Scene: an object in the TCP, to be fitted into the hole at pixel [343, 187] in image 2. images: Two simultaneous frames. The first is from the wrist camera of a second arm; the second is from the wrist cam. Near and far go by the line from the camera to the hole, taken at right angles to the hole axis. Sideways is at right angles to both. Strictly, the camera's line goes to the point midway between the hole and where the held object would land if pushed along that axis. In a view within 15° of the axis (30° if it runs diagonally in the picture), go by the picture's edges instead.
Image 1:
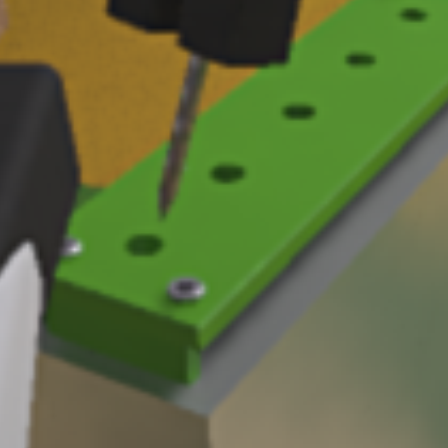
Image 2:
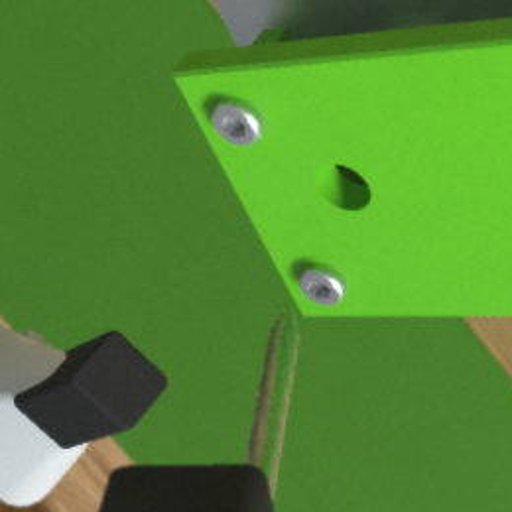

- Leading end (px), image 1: (161, 221)
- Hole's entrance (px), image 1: (143, 245)
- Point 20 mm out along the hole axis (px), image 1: (134, 120)
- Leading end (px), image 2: (289, 303)
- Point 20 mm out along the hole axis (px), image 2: (245, 339)
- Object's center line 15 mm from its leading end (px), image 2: (267, 435)
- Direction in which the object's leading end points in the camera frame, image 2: [-0.01, -0.65, 0.76]
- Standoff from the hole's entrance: 9 mm
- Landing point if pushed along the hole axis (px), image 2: (328, 242)
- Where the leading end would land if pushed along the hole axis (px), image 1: (164, 275)
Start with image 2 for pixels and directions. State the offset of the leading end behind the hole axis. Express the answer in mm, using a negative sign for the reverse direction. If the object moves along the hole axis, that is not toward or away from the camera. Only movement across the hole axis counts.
8
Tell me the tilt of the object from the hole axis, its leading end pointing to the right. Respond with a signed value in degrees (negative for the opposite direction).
-17
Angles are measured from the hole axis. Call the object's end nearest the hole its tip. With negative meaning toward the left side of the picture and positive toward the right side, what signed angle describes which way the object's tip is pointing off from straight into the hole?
-17°
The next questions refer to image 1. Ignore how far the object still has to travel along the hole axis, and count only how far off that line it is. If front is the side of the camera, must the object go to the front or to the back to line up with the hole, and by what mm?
To the back, 8 mm.
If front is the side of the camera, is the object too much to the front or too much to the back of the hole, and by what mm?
Too much to the front, 8 mm.
